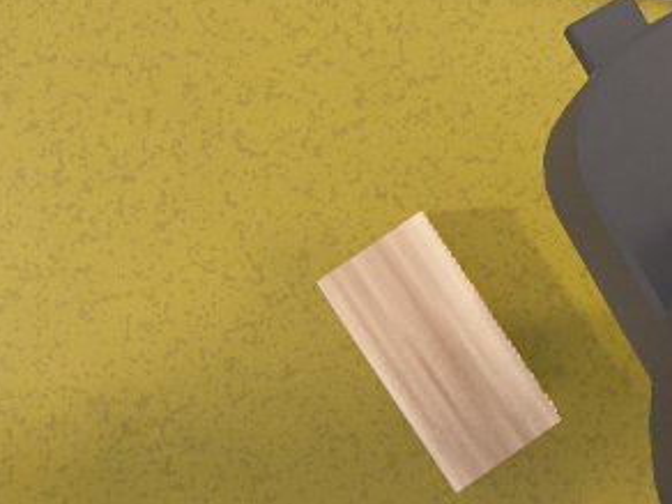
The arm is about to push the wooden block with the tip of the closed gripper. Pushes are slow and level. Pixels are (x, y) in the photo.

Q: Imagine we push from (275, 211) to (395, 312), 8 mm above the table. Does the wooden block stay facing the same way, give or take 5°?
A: Yes.
